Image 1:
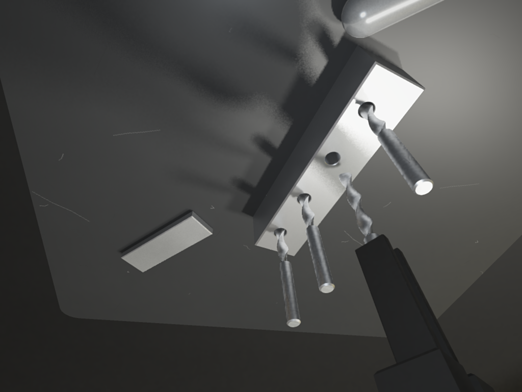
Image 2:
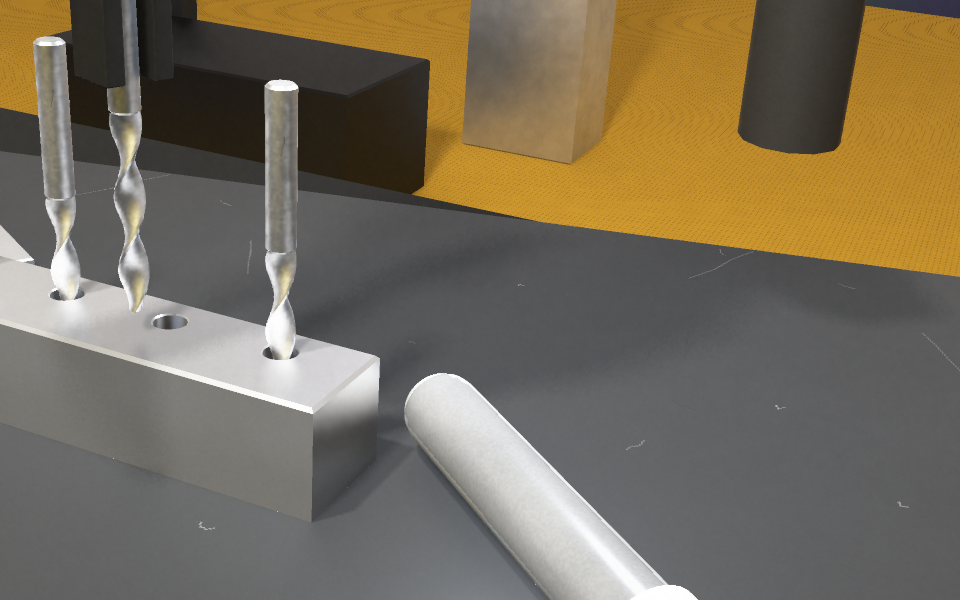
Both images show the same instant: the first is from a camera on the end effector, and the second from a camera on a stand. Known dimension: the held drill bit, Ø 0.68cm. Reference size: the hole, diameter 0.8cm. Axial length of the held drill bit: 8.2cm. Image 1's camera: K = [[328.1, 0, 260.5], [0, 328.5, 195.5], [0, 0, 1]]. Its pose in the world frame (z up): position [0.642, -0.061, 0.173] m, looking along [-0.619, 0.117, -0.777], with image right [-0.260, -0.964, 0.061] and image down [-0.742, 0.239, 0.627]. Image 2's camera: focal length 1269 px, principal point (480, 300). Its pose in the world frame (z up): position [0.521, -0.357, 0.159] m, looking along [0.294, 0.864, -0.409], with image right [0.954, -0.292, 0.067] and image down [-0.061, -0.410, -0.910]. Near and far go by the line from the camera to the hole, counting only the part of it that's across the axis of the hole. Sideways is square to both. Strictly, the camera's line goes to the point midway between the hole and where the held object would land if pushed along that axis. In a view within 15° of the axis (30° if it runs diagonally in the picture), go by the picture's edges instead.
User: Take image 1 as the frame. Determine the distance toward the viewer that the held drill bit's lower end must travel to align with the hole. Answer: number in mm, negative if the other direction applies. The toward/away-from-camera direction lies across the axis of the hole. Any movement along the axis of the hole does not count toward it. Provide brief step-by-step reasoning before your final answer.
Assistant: Image 1: leading end at (344, 175), hole at (332, 158)
Image 2: leading end at (135, 306), hole at (170, 321)
Let g be the gap along the axis, d the offset away from image 1's camera, and s the offset to the right in image 1
s ≈ 2.4 mm
In image 1 it looks 10.5 mm out along the axis: 0.59 g + 0.81 d - 0.01 s = 10.5
In image 2 it looks 3.7 mm out along the axis: 0.9 g - 0.12 d - 0.41 s = 3.7
Solving: g = 6.3 mm, d = 8.4 mm
Answer: 8.4
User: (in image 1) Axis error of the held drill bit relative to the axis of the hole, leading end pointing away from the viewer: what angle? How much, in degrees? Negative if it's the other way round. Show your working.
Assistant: Leading end at (344, 175)
30 mm back along its center line: (361, 213)
If it were straight, that would be at (361, 212)
The difference has a component of 0.2 px away from the viewer
At about 1.53 px/mm, that's 0.2 / 1.53 = 0.1 mm
Its tail end leans asin(0.1 / 30) = 0° that way
Answer: 0
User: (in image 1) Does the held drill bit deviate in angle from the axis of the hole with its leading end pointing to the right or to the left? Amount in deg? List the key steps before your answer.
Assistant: Leading end at (344, 175)
30 mm back along its center line: (361, 213)
If it were straight, that would be at (361, 212)
The difference has a component of 0.9 px to the left
At about 2.26 px/mm, that's 0.9 / 2.26 = 0.4 mm
Its tail end leans asin(0.4 / 30) = 1° that way, so its leading end points to the right
Answer: 1° right
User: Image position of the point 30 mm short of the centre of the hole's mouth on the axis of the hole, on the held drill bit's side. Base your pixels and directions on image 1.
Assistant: (347, 193)
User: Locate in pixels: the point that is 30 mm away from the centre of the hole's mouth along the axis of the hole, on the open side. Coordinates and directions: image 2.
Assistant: (165, 200)
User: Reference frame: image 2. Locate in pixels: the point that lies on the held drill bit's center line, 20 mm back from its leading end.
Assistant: (131, 223)
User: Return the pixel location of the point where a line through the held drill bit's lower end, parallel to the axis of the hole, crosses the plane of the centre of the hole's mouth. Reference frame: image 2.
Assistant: (137, 331)
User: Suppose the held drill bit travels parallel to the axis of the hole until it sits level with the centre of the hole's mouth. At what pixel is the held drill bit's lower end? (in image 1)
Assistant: (341, 168)
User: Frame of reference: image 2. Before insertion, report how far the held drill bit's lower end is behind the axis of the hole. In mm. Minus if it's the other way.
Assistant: -4.6
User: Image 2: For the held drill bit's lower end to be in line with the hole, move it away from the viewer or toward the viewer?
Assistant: Away
